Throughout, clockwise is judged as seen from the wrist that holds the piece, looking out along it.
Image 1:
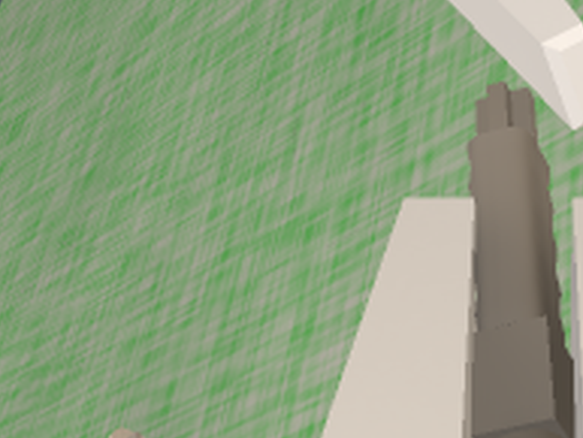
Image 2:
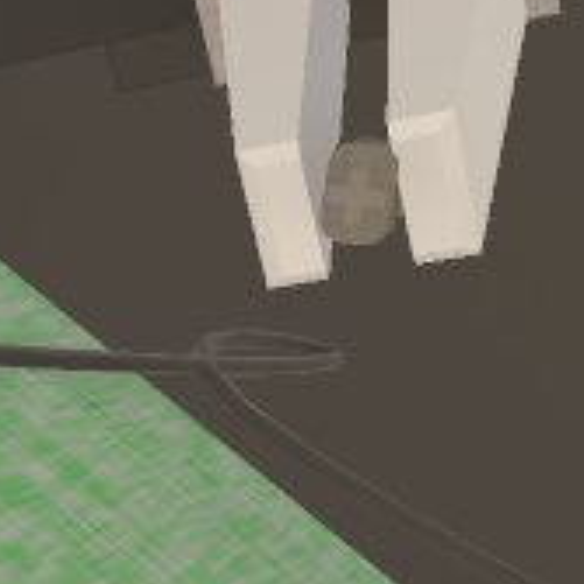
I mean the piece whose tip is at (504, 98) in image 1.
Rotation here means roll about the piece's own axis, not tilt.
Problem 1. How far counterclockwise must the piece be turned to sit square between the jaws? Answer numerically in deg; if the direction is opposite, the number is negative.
-17.9
